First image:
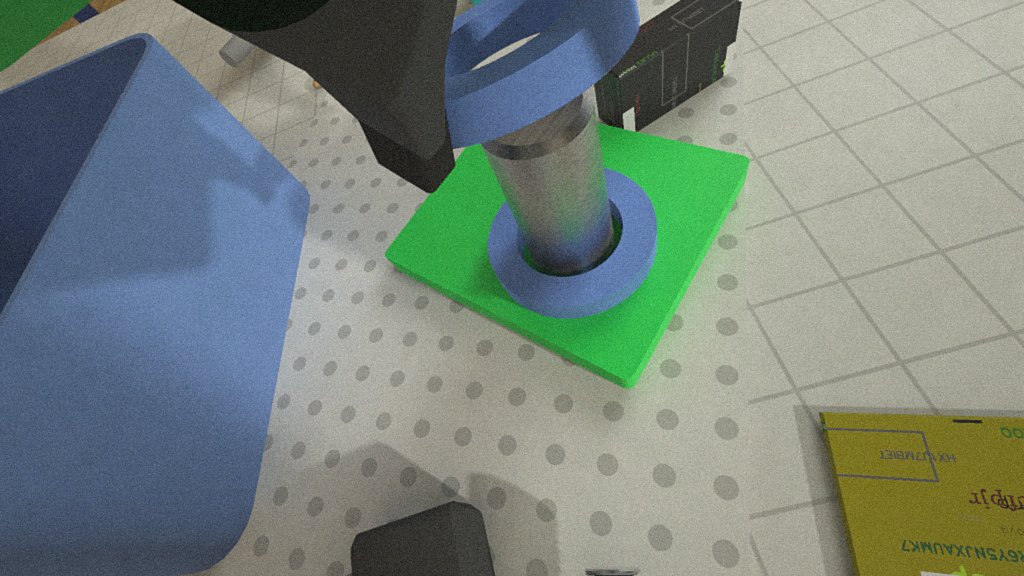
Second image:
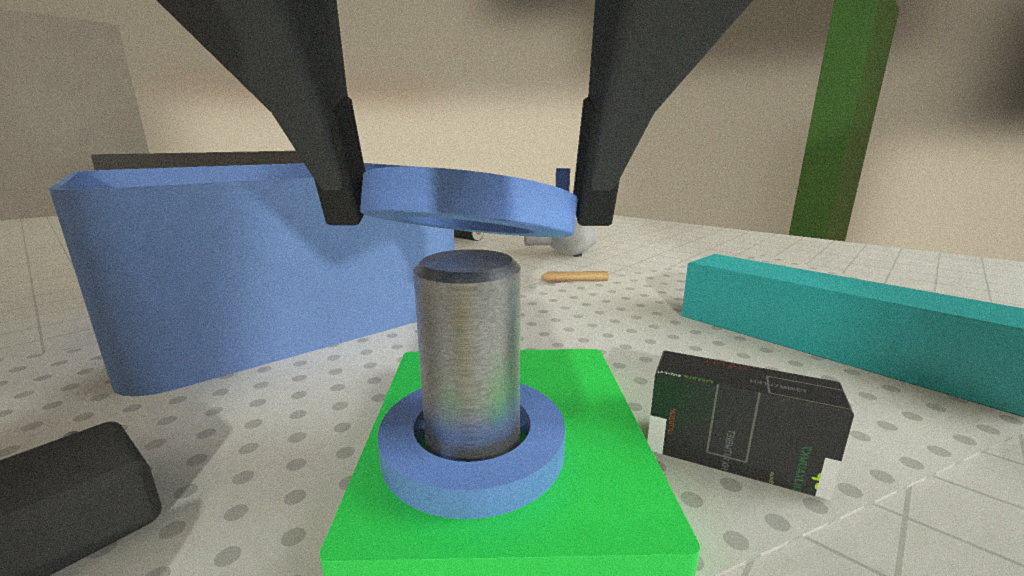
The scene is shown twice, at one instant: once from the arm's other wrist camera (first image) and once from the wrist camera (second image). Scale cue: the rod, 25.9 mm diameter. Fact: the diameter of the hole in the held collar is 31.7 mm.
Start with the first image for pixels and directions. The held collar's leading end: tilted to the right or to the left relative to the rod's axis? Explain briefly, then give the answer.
Leading end at (512, 71)
10 mm back along its center line: (491, 20)
If it were straight, that would be at (497, 24)
The difference has a component of 5.3 px to the left
At about 5.53 px/mm, that's 5.3 / 5.53 = 1.0 mm
Its top leans asin(1.0 / 10) = 6° that way, so its leading end points to the right
Final answer: right
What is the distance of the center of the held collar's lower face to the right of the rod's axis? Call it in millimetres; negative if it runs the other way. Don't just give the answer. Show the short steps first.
Leading end at (512, 71), rod at (531, 106)
Gap along the axis ≈ 7.8 mm
Pushed straight on, it lands at (522, 103)
Its miss has a component of 7.3 px to the left
Scale that way ≈ 4.76 px/mm
Offset = 7.3 / 4.76 = 1.5 mm
Final answer: -1.5
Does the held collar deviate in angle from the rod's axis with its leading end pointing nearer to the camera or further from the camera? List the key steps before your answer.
If it were straight, the held collar would be seen about 56° from end-on
It's seen about 71° from end-on
Its top leans 71 - 56 = 15° further from the camera, so its leading end points nearer to the camera
Final answer: nearer
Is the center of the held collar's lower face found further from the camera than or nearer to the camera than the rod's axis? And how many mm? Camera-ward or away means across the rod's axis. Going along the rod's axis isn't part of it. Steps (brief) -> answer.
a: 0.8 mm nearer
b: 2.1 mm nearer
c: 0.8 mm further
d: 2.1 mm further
The first image: leading end at (512, 71), rod at (531, 106)
The second image: leading end at (468, 225), rod at (467, 259)
Let g be the gap along the axis, d the offset away from the first image's camera, and s the offset to the right in the first image
s ≈ -1.5 mm
In the first image it looks 7.4 mm out along the axis: 0.79 g + 0.62 d + 0.01 s = 7.4
In the second image it looks 0.6 mm across the axis (right is positive): 0.76 d + 0.65 s = 0.6
Solving: g = 7.8 mm, d = 2.1 mm
Final answer: d
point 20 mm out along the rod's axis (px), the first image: (503, 15)
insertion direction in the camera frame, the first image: [0.29, 0.46, 0.84]
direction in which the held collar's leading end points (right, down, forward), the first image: [0.42, 0.63, 0.66]
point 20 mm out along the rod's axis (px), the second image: (464, 174)
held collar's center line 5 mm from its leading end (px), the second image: (470, 204)
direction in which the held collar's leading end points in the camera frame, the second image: [-0.10, 0.99, 0.07]
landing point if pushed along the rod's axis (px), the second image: (469, 256)
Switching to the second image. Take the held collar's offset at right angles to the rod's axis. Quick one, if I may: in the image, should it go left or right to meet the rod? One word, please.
left
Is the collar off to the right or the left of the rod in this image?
The right
